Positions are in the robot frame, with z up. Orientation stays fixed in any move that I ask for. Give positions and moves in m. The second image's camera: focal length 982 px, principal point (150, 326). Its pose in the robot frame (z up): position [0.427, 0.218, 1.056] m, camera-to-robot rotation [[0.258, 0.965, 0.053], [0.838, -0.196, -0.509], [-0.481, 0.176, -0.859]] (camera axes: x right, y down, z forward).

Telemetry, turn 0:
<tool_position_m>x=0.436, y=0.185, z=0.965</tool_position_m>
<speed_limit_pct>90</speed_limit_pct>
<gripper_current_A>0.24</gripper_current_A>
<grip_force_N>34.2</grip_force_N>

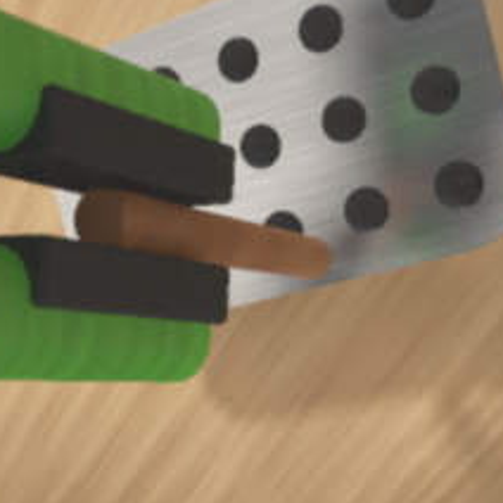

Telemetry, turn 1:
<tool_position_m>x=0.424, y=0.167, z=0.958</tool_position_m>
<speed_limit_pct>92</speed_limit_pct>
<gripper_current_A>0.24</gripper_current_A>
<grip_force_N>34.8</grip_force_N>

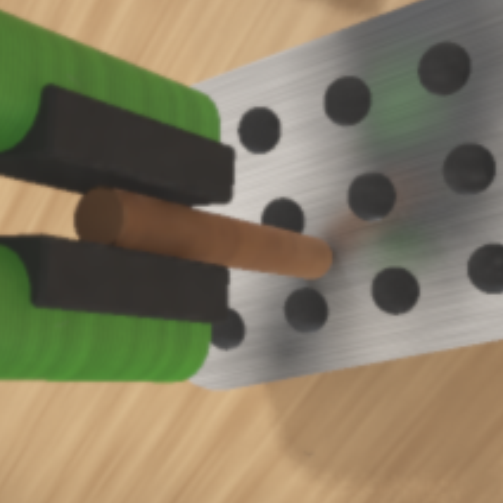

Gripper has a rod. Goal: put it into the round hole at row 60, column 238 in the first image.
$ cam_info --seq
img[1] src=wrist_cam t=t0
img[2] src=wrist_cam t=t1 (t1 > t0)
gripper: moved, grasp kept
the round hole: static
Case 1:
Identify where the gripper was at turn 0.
x=0.436, y=0.185, z=0.965
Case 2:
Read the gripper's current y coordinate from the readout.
0.167
